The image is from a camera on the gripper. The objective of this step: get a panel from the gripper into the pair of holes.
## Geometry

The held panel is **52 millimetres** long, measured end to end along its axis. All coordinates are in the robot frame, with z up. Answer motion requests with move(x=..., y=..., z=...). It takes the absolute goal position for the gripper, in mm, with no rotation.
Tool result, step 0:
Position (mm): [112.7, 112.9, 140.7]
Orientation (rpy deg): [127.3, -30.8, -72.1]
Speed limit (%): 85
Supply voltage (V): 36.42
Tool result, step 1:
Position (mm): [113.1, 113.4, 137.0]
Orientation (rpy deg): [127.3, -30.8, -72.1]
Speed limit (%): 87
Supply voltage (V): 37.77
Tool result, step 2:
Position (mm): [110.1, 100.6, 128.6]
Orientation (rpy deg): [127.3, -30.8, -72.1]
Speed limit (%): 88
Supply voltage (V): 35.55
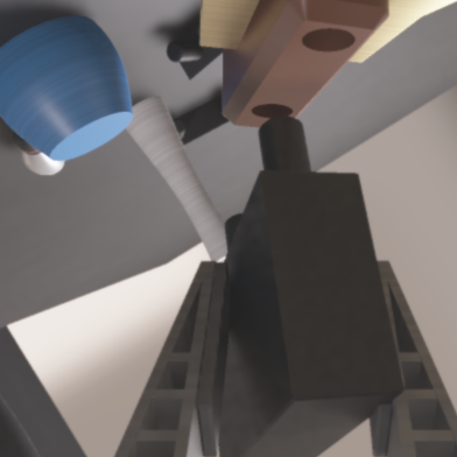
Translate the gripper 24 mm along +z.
move(x=110.1, y=100.6, z=152.6)
